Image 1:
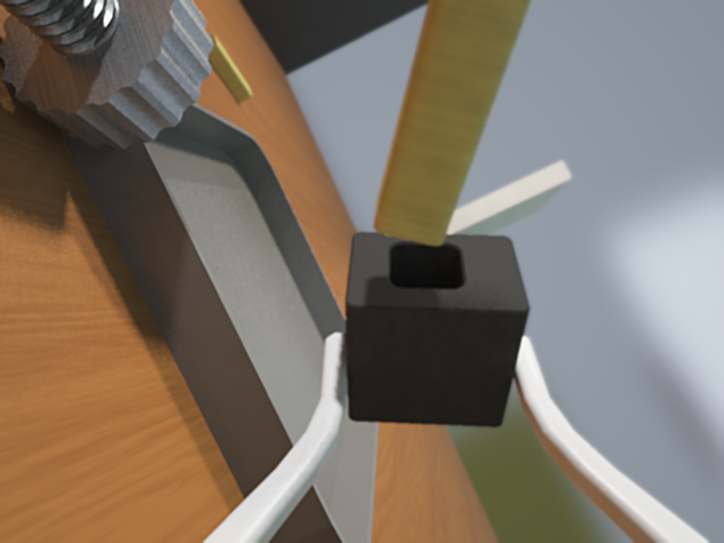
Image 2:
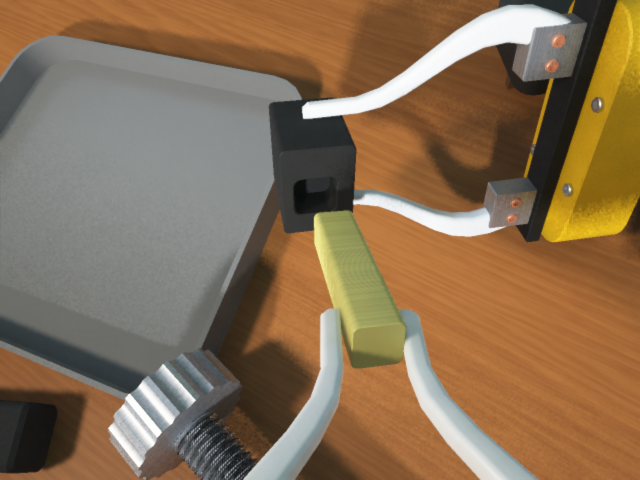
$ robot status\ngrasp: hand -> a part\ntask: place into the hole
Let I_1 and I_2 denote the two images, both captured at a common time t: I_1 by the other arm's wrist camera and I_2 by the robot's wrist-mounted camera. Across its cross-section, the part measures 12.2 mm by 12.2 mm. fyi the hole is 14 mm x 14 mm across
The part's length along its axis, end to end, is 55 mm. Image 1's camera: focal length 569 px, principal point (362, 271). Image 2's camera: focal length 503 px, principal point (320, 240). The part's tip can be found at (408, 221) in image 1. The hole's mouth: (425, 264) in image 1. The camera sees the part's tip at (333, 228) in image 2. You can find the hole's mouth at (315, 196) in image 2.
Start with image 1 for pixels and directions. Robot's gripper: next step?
Tilt the part's tail end 12 degrees to the left, pivoting on its tip. Shift the part 0.0037 m to the right and 0.0038 m further from the camera. Then slide it straight in.
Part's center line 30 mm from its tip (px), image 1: (461, 49)
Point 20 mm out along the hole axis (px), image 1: (433, 171)
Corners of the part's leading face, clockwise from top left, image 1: (376, 196), (441, 211), (443, 249), (372, 233)
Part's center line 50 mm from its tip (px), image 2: (372, 331)
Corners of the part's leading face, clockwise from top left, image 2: (313, 212), (352, 209), (351, 243), (314, 246)
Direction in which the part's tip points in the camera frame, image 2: [-0.16, -0.49, 0.86]
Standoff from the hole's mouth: 0.0120 m
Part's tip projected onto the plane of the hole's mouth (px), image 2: (326, 205)
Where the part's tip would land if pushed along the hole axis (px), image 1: (405, 275)

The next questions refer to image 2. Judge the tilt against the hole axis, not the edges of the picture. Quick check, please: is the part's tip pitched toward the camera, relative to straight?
No
